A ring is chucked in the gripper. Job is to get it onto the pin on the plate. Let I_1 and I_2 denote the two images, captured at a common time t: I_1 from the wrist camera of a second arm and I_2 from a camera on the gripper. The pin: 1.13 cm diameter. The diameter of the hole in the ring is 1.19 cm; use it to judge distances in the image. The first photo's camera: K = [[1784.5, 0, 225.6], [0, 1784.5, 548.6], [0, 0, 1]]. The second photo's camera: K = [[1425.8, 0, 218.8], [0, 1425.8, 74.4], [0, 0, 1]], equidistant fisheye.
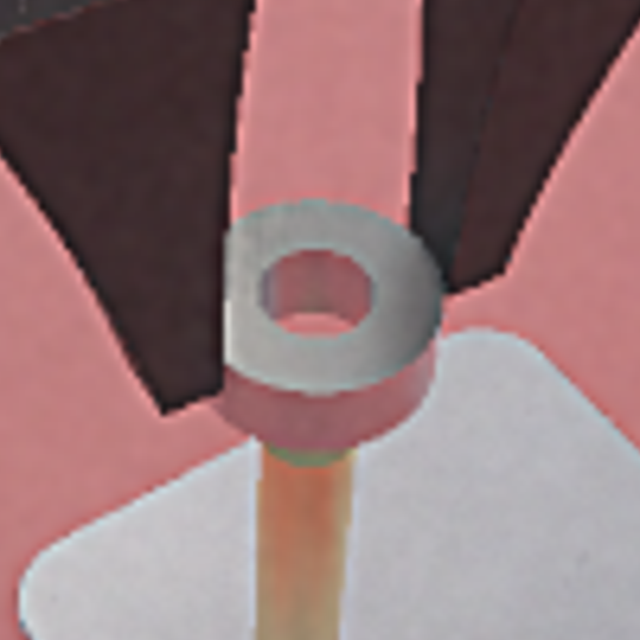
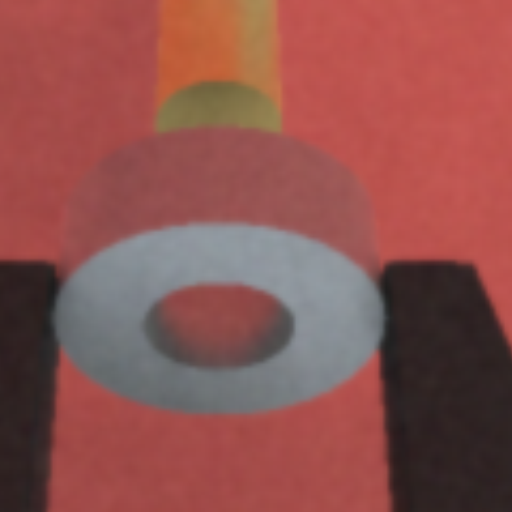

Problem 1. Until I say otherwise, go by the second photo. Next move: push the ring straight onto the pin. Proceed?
Yes. It's lined up and straight, so guide it straight on.

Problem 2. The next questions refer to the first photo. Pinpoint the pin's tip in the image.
(309, 427)

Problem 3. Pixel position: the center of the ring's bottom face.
(312, 355)

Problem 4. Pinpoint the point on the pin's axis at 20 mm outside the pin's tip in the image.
(316, 307)

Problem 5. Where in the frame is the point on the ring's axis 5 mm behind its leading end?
(314, 324)

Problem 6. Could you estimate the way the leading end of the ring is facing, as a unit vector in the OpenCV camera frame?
[0.00, 0.56, 0.83]

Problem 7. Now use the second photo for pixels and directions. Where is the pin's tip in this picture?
(218, 125)

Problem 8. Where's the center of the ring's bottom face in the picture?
(219, 230)

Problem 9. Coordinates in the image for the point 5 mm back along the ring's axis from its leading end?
(219, 278)

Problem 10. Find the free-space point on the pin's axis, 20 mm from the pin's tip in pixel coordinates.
(218, 307)

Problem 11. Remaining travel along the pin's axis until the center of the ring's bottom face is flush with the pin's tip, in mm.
12.2 mm

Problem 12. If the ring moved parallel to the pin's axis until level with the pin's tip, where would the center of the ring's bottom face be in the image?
(219, 123)

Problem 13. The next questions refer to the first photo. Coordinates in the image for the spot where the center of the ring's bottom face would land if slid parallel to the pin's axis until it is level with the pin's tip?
(308, 426)
